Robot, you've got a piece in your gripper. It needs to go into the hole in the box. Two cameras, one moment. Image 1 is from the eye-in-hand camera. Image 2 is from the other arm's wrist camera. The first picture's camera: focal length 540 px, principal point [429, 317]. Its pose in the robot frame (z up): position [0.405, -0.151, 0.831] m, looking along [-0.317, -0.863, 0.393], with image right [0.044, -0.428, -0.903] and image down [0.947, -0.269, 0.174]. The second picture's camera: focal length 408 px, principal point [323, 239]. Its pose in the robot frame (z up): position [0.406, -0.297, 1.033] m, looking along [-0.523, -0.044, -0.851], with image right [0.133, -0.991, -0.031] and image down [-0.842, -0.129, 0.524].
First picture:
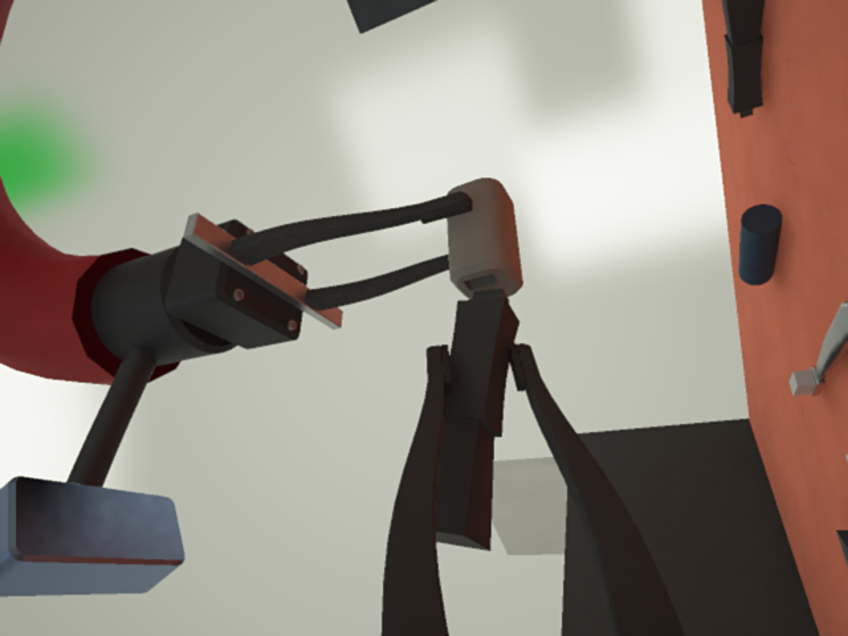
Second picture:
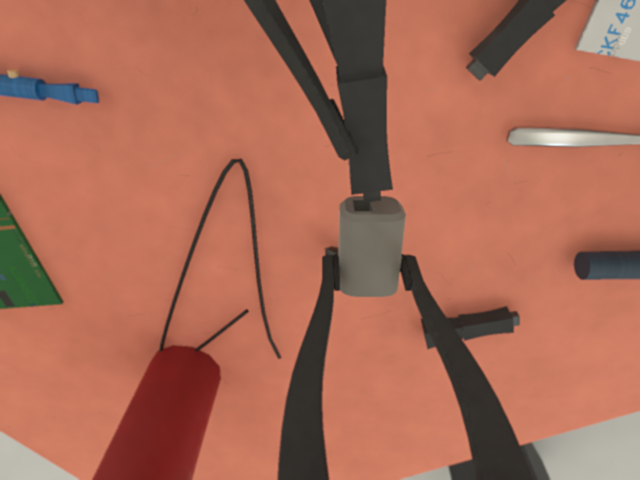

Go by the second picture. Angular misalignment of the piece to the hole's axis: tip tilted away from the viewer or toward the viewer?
away

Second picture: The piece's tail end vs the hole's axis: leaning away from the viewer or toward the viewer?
toward

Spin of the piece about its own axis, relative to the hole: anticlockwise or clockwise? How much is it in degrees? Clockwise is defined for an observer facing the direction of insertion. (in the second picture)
1° clockwise

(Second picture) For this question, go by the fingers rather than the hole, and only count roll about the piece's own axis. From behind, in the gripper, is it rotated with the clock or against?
against

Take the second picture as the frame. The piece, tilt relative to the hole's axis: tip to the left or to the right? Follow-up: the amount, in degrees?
7° right

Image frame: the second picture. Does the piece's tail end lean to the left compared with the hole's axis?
yes

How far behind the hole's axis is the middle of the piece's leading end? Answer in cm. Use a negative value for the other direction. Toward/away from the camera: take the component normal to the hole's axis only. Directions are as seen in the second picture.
+0.3

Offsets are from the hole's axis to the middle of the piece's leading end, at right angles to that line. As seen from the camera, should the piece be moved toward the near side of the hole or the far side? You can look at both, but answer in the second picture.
near

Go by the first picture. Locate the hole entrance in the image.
[481, 282]

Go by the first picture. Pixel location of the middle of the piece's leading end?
[491, 295]

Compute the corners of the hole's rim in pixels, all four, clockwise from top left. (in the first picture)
[462, 281], [492, 273], [500, 282], [470, 290]

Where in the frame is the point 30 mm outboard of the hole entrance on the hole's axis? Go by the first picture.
[487, 362]

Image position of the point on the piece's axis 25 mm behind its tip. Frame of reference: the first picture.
[479, 358]

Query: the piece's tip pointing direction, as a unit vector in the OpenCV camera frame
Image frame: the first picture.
[0.21, -0.85, 0.48]

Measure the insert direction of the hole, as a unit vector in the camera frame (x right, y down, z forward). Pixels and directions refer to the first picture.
[-0.03, -0.89, 0.45]

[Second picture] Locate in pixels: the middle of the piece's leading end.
[371, 194]

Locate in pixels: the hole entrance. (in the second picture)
[362, 205]

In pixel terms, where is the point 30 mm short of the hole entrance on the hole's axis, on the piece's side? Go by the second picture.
[366, 130]

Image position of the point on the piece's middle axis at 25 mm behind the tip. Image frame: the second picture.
[366, 137]

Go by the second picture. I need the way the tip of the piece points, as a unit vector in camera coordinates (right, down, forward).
[0.15, 0.76, 0.64]

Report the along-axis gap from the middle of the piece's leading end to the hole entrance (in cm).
0.4

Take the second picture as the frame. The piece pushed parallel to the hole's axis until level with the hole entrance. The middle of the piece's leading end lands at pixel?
[370, 203]

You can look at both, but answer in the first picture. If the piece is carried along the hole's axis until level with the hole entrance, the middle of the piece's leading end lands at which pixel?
[491, 285]

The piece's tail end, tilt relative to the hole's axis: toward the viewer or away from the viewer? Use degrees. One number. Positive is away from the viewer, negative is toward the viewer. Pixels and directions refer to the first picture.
-5
